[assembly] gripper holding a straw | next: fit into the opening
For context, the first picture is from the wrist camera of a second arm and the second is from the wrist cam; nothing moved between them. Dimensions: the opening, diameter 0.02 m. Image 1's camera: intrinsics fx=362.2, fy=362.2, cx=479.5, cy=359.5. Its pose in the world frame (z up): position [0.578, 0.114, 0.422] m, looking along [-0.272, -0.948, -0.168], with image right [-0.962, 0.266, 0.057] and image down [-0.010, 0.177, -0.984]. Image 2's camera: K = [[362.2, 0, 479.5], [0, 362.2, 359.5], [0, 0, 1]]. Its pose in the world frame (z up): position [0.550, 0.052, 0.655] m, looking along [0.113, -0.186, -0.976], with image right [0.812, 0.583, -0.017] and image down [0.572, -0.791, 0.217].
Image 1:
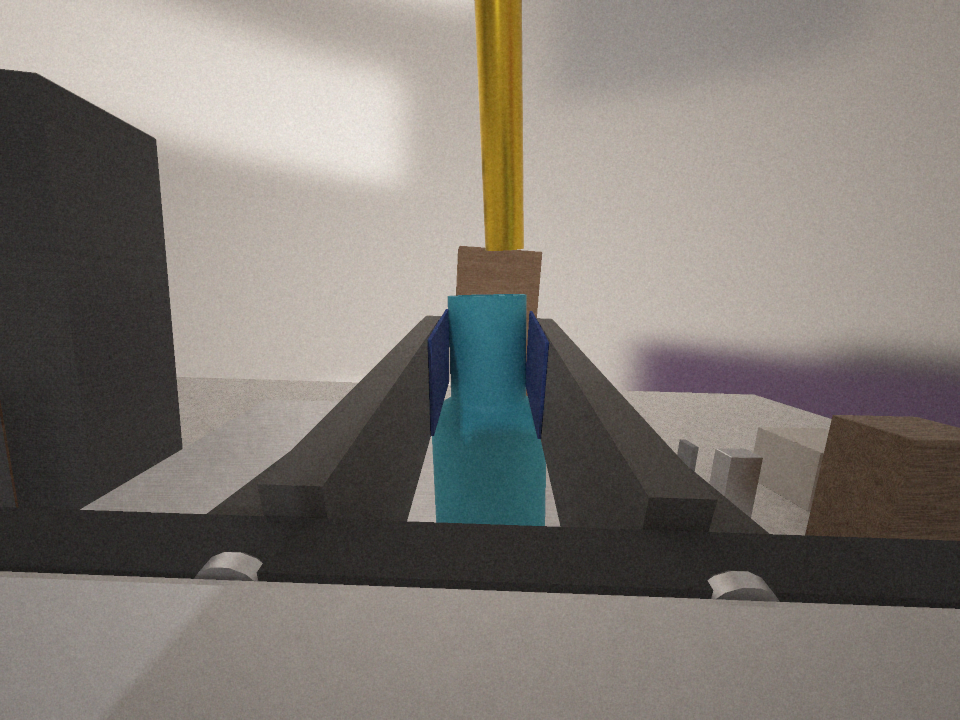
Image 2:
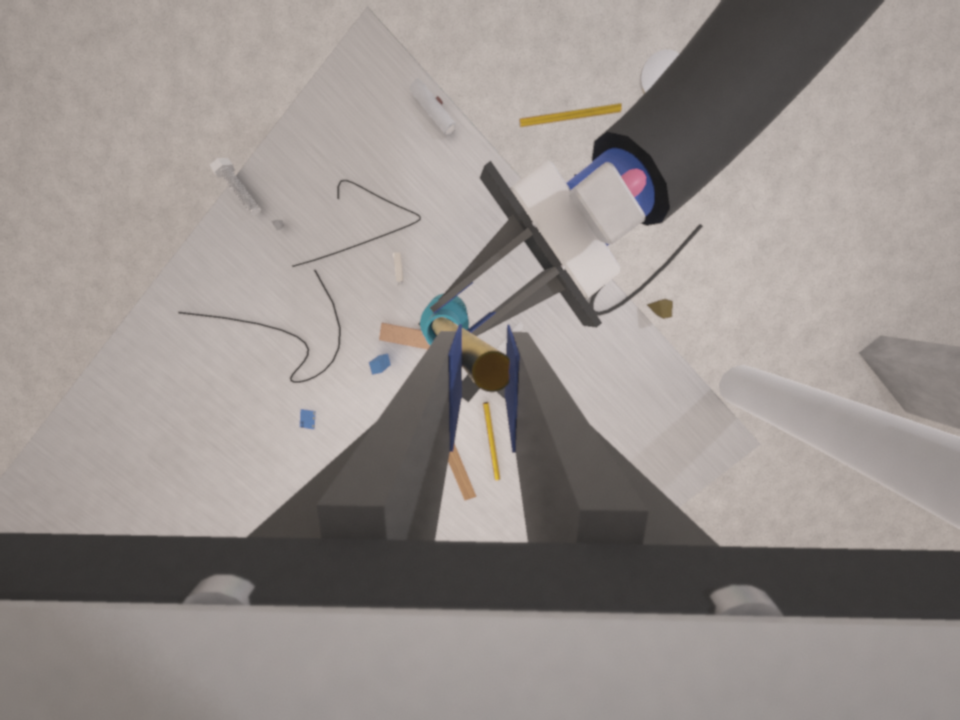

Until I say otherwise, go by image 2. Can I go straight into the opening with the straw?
No. Swing the straw's rear end 8° left and 4° down in the image, pivoting on its tip. Shift the straw 6.7 mm down in the image. Then push it straight in.
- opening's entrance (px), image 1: (486, 295)
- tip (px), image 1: (504, 249)
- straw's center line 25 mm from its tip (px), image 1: (501, 147)
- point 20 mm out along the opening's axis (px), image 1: (485, 224)
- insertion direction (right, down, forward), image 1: [0.02, 0.98, 0.20]
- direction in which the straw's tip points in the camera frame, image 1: [0.05, 0.93, 0.35]
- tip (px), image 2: (441, 325)
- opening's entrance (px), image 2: (442, 332)
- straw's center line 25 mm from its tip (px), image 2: (446, 329)
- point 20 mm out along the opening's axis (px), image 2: (440, 339)
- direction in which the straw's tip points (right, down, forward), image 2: [-0.20, -0.18, 0.96]
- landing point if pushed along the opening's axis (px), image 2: (442, 322)
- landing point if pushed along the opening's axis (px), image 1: (504, 295)
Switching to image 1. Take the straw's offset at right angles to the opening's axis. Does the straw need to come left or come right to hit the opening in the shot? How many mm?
Left, 5.3 mm
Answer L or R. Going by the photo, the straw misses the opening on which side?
R
